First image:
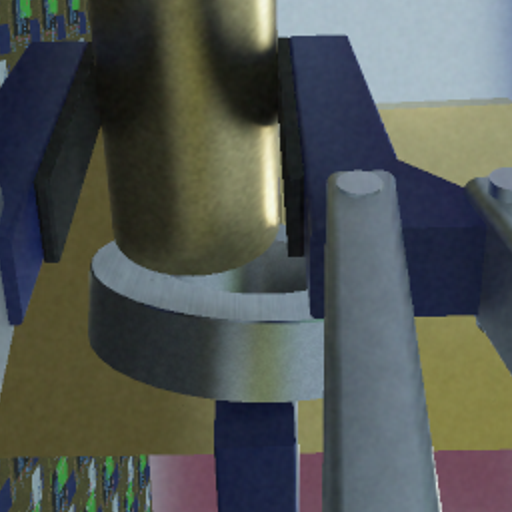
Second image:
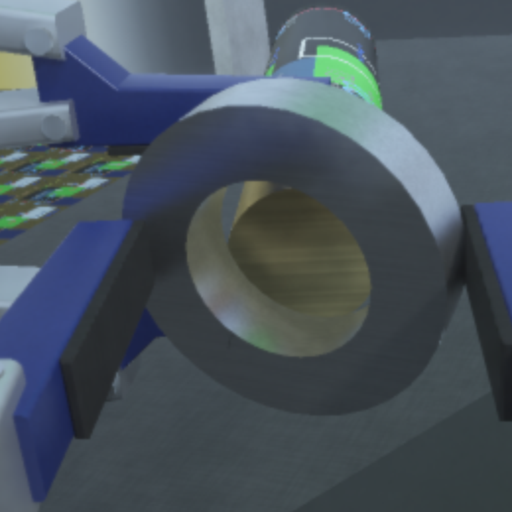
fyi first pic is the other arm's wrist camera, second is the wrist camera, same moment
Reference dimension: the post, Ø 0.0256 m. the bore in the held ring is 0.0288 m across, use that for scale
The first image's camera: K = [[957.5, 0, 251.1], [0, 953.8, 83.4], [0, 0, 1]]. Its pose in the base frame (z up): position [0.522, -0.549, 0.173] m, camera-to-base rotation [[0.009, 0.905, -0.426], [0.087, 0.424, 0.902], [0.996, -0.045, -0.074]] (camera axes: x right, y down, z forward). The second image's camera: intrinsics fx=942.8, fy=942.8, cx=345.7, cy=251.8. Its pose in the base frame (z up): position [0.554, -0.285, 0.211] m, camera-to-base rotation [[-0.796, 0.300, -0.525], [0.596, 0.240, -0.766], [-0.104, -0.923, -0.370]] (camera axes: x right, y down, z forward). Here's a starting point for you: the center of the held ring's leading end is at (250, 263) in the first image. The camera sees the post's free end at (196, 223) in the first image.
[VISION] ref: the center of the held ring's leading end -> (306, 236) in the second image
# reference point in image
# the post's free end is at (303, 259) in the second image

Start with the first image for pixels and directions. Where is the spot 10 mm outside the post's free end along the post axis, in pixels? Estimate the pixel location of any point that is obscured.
(199, 274)
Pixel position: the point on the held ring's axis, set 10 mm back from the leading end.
(247, 323)
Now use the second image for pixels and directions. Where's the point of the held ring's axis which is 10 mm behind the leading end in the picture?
(279, 268)
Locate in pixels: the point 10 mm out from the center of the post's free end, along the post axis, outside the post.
(300, 287)
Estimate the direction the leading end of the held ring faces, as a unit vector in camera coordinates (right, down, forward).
[0.35, -0.47, 0.81]
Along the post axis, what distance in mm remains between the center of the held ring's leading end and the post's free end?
9 mm
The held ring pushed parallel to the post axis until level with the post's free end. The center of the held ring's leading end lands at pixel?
(308, 213)
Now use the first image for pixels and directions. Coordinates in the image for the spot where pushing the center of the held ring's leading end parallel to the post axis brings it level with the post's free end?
(249, 216)
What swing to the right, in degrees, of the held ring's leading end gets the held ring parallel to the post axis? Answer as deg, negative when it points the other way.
-5
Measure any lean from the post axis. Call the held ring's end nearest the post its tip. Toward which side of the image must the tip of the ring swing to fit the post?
Left
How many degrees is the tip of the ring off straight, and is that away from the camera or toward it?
20°, away from the camera
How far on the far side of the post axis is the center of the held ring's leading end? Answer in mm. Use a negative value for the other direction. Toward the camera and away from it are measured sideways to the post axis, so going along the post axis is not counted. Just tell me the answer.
1
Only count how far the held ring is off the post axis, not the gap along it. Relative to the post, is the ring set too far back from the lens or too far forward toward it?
Too far back from the lens, 1 mm.
